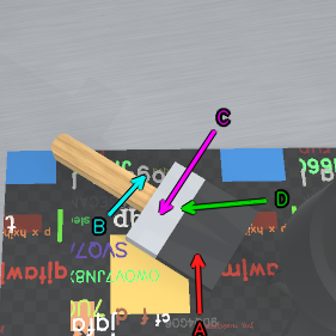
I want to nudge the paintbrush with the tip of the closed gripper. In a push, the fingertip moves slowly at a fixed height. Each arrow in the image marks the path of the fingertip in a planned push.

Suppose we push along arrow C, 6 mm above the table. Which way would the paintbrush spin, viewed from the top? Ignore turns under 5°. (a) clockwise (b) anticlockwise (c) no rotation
c

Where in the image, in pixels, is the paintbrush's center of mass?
(163, 209)

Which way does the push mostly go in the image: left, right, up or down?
down
